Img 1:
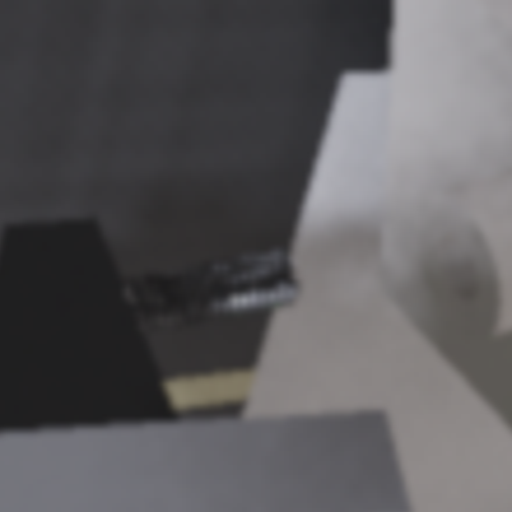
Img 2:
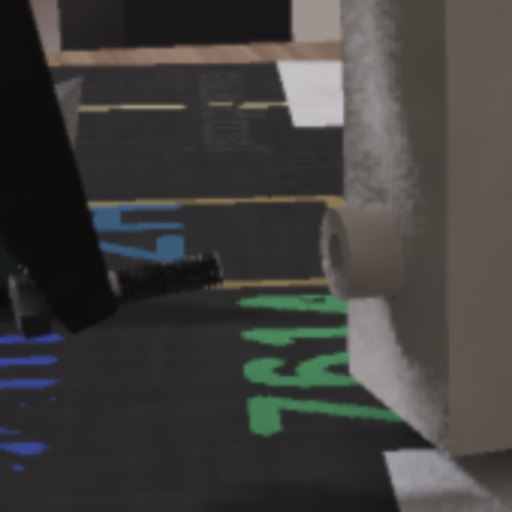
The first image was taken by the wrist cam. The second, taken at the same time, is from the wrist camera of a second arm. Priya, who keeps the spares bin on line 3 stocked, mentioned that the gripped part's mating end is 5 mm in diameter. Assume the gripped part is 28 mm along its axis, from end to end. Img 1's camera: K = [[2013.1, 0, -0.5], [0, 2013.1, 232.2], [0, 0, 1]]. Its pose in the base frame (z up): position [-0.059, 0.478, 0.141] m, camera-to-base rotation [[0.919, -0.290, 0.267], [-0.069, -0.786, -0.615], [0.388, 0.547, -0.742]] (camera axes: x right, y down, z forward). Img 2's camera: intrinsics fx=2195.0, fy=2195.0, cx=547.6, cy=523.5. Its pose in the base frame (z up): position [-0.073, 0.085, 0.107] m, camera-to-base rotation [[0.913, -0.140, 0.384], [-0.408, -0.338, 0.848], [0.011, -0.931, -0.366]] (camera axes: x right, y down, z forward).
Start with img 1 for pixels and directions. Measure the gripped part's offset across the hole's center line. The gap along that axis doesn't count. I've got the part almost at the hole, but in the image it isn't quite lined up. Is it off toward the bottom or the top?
top
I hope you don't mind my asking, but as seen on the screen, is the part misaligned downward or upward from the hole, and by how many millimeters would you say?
Upward, 3.8 mm
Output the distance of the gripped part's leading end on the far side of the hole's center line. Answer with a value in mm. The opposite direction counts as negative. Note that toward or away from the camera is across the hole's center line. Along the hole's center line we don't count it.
-1.8
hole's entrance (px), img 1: (457, 266)
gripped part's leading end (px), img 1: (288, 276)
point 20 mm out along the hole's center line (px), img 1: (249, 338)
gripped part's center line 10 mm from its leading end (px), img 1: (174, 298)
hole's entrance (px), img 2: (335, 254)
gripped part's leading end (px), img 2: (218, 267)
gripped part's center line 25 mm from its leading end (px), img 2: (37, 304)
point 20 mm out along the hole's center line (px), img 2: (195, 268)
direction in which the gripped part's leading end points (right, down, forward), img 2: [0.93, -0.23, 0.28]
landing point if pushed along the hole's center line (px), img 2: (326, 257)
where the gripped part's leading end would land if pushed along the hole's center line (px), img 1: (452, 221)
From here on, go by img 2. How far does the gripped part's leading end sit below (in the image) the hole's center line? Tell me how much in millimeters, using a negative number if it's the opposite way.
0.3
